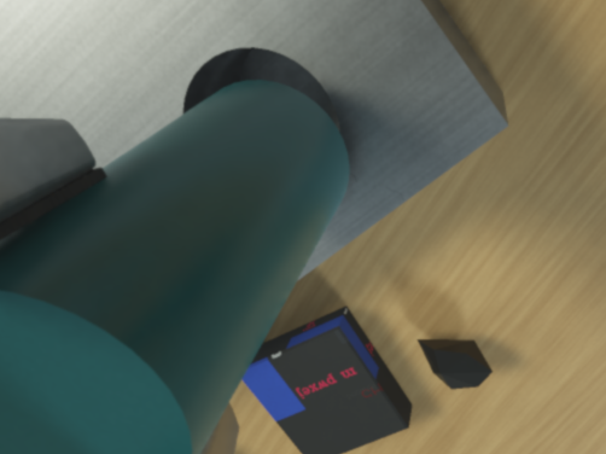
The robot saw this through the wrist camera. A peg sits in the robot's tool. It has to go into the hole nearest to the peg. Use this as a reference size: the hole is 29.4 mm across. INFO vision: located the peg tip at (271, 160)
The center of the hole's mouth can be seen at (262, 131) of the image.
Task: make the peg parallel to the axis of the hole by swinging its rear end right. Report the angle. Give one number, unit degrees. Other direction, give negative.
2
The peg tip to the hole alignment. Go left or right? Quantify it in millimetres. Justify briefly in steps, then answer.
Tip at (271, 160), hole at (262, 131)
Gap along the axis ≈ 5.9 mm
Pushed straight in, it lands at (280, 151)
Its miss has a component of 15.0 px right
Scale that way ≈ 5.26 px/mm
Offset = 15.0 / 5.26 = 2.9 mm
Answer: 2.9 mm left
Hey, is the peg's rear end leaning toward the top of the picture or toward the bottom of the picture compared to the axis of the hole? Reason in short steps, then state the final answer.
Tip at (271, 160)
50 mm back along its center line: (137, 307)
If it were straight, that would be at (147, 281)
The difference has a component of 28.6 px toward the bottom of the picture
At about 7.94 px/mm, that's 28.6 / 7.94 = 3.6 mm
Its rear end leans asin(3.6 / 50) = 4° that way, so its tip points toward the top of the picture
Answer: Down
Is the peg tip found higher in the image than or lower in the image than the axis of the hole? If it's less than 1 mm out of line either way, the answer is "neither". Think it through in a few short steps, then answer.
Tip at (271, 160), hole at (262, 131)
Gap along the axis ≈ 5.9 mm
Pushed straight in, it lands at (280, 151)
Its miss has a component of 21.1 px toward the bottom of the picture
Scale that way ≈ 5.35 px/mm
Offset = 21.1 / 5.35 = 3.9 mm
Answer: Lower
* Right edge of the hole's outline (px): (340, 131)
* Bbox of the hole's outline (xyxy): [183, 47, 340, 205]
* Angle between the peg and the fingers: 5°
